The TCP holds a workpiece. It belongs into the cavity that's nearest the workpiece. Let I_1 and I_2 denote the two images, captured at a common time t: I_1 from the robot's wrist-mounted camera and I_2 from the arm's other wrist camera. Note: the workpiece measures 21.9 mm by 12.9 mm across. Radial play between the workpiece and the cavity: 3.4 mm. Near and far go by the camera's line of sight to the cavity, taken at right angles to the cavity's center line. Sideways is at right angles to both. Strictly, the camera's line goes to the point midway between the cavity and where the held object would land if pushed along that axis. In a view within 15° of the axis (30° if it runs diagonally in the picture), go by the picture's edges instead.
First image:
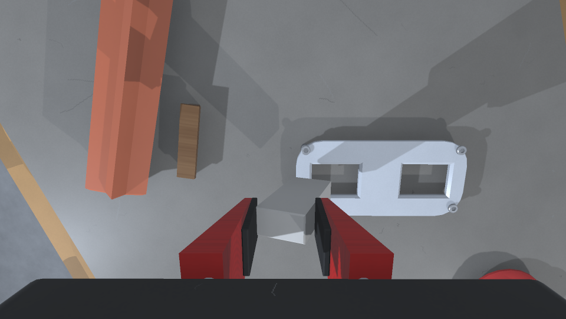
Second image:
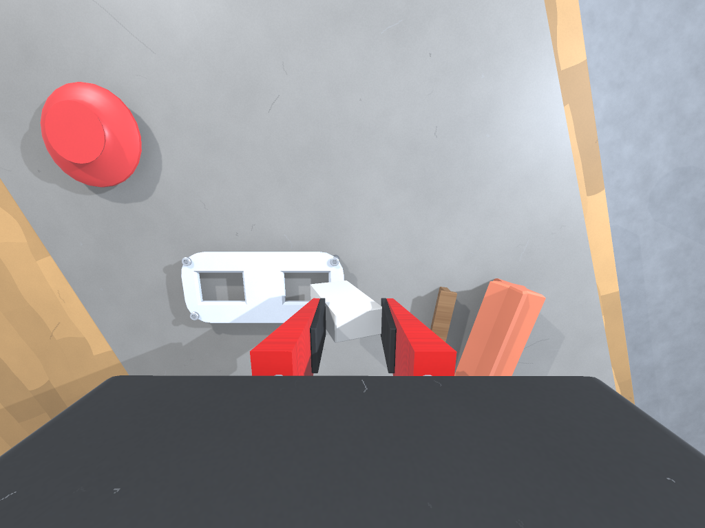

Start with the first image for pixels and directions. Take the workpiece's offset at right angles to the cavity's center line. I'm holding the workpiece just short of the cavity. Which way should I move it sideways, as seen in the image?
Right.
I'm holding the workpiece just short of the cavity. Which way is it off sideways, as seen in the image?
Left.
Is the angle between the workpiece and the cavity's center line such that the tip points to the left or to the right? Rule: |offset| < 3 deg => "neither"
Right
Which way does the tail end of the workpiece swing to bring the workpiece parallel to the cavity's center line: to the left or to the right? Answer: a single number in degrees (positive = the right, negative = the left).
20
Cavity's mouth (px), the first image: x=335, y=180
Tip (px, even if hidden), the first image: x=311, y=189
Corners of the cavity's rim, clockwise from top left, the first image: x=312, y=164, x=360, y=164, x=358, y=196, x=311, y=196
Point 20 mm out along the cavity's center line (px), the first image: x=341, y=191
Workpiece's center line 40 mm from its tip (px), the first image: x=285, y=218
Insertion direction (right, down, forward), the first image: [0.00, -0.23, 0.97]
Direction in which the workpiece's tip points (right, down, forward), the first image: [0.37, -0.23, 0.90]
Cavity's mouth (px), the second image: x=306, y=288
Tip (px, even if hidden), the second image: x=328, y=292
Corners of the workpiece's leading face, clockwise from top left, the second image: x=311, y=284, x=345, y=281, x=345, y=299, x=311, y=304
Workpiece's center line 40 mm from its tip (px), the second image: x=353, y=318
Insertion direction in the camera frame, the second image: [0.00, -0.23, 0.97]
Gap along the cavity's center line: 1.2 cm
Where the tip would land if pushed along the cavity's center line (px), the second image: x=330, y=286
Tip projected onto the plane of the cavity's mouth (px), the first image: x=309, y=182
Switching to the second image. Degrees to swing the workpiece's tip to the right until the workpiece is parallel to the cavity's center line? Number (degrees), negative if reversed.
19
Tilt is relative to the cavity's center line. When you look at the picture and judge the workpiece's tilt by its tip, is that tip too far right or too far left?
The tip is too far left.
